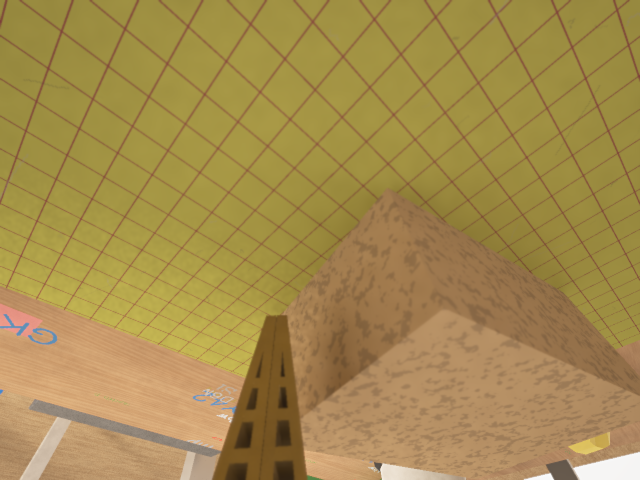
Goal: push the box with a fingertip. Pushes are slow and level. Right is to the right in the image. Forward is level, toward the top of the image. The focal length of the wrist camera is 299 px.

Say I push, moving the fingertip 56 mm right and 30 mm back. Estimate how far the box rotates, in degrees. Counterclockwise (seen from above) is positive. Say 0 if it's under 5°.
0

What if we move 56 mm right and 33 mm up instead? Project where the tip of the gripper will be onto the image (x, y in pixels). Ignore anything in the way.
(447, 408)

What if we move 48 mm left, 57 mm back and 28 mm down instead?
(206, 348)
